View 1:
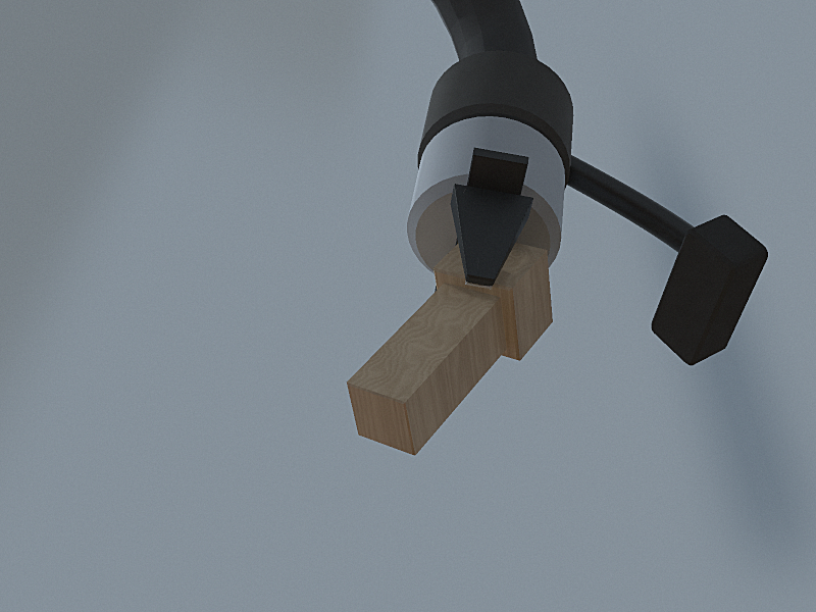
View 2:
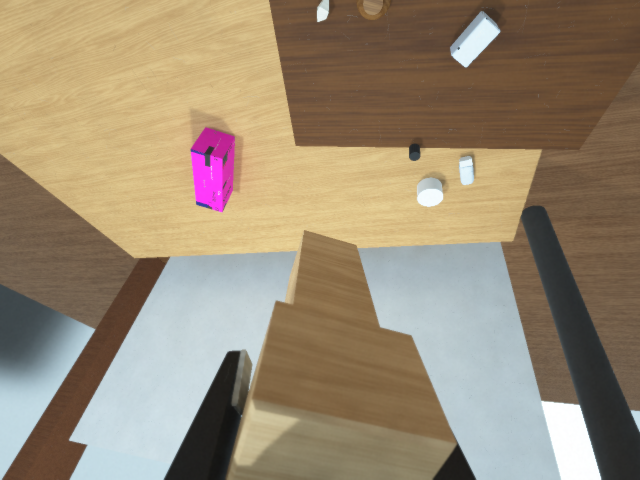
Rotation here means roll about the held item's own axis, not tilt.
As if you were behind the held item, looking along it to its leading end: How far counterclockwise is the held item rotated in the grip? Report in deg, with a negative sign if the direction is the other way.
-17
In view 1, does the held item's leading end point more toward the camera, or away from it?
Toward
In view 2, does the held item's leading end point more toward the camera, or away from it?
Away
